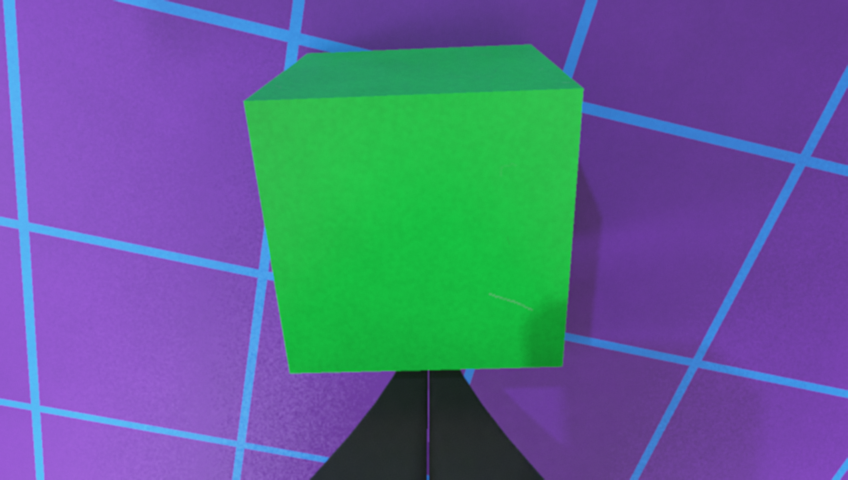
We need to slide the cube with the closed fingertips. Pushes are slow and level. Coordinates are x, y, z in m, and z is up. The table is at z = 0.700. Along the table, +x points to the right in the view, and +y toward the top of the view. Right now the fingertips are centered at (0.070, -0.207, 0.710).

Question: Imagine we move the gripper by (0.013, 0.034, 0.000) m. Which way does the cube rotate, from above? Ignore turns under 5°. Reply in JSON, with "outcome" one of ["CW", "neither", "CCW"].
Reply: {"outcome": "CCW"}
